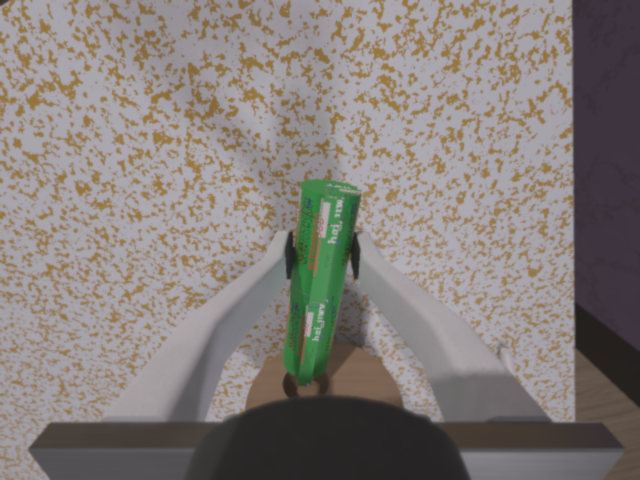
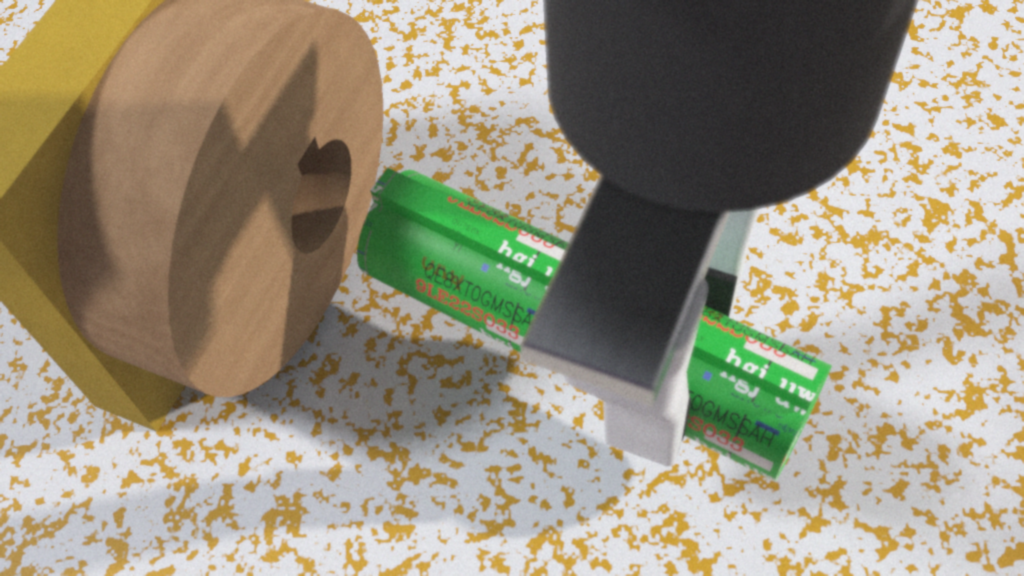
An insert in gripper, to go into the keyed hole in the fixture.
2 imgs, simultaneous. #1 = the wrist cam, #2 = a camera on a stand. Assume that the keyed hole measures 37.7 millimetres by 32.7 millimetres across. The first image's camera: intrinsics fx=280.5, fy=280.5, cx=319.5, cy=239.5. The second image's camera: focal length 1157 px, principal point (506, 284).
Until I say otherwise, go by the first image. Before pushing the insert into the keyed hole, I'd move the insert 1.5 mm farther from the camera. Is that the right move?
No. That move goes the wrong way. Tilt the insert's back end 8° left, pivoting on its tip. Move the insert 1.5 mm closer to the camera. Then push it straight in.
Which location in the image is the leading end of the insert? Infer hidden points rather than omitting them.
(305, 359)
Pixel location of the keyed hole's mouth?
(305, 381)
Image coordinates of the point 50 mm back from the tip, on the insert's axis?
(314, 299)
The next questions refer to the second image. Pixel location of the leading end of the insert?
(390, 222)
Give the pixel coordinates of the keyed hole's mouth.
(322, 196)
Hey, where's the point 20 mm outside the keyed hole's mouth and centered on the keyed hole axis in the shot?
(387, 218)
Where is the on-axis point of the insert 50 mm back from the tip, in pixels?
(551, 300)
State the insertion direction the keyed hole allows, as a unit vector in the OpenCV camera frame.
[-0.92, -0.31, 0.25]
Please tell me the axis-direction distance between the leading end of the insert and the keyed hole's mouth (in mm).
20.6 mm
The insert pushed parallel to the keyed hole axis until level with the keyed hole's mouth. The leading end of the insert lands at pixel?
(323, 200)
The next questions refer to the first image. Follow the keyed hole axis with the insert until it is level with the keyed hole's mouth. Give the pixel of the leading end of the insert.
(306, 380)
